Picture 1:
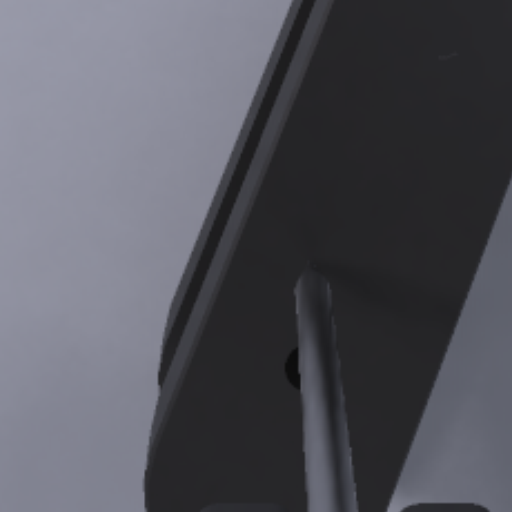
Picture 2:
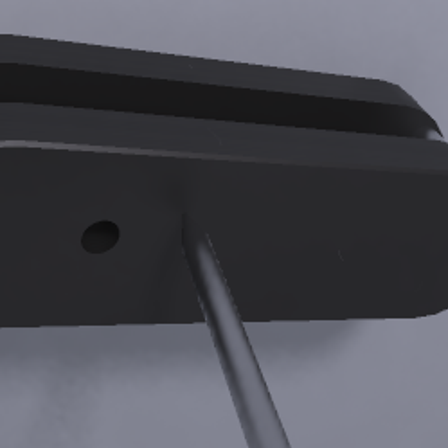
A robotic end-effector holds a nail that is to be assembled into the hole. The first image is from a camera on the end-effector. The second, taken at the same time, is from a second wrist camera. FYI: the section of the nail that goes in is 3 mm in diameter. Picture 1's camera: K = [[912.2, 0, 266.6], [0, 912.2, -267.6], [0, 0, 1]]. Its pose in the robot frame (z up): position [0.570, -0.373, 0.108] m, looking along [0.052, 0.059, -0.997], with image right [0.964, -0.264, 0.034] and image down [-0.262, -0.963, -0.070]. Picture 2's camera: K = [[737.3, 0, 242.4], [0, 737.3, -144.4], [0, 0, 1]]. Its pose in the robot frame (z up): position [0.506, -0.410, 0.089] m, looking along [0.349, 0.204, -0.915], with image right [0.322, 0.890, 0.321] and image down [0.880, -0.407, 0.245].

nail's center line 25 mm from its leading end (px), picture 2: (262, 429)
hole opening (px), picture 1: (307, 368)
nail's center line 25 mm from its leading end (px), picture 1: (328, 468)
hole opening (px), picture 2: (100, 237)
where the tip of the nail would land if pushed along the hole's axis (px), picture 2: (184, 213)
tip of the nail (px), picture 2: (184, 214)
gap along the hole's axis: 0.2 mm
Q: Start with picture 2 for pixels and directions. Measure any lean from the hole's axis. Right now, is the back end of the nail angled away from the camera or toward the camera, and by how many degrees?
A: Toward the camera, 2 degrees
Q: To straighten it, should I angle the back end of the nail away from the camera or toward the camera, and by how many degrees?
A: Away from the camera, 2 degrees
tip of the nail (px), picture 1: (310, 263)
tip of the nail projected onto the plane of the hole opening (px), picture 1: (310, 262)
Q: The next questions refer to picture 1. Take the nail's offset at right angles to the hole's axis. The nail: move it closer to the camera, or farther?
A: Farther
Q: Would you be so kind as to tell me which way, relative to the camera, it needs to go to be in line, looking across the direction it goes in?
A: Away from the camera
